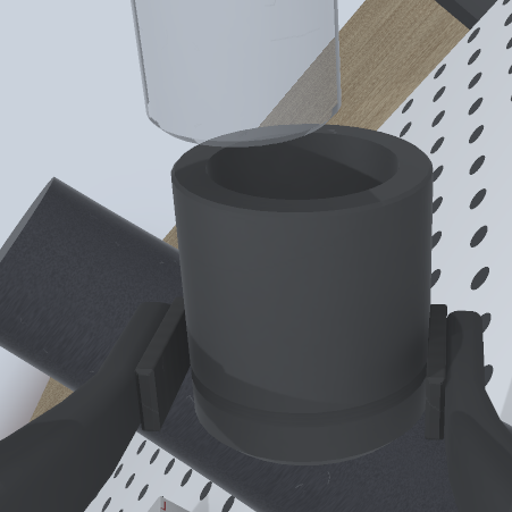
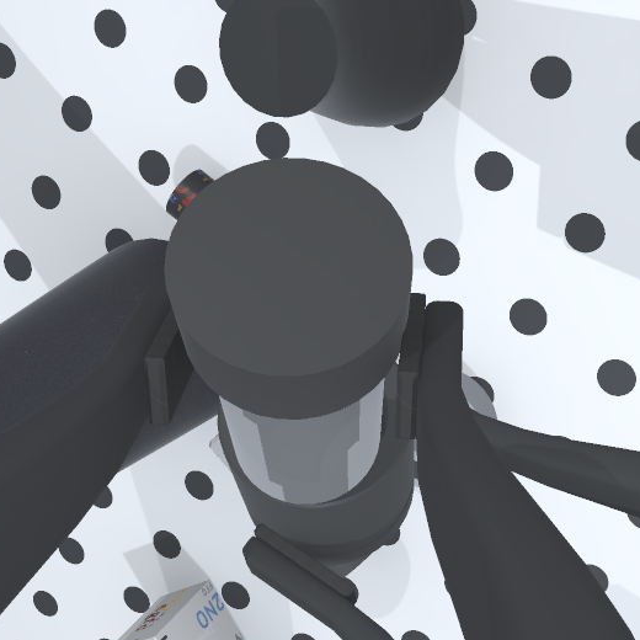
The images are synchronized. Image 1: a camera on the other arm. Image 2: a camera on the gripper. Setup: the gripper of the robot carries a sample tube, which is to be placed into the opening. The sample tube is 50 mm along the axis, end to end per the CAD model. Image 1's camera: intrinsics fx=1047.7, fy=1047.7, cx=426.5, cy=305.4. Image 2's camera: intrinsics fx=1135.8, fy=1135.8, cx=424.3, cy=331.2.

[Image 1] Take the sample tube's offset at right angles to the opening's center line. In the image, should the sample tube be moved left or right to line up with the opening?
Right

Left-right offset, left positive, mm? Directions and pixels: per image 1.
5.8 mm

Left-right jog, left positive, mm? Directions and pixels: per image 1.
-5.8 mm

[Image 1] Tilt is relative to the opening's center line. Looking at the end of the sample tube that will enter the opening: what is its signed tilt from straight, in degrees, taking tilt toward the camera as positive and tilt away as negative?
-4°

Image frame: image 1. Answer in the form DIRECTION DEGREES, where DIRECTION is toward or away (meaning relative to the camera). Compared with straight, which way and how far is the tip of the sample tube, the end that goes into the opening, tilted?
away 4

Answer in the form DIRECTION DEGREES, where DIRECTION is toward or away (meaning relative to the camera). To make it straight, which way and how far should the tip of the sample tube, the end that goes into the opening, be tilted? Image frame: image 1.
toward 4

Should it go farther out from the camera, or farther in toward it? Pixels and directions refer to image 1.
Farther out from the camera, 2.3 mm.

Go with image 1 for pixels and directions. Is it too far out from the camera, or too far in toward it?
Too far in toward the camera, 2.3 mm.

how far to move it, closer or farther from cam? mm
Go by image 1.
farther, 2.3 mm
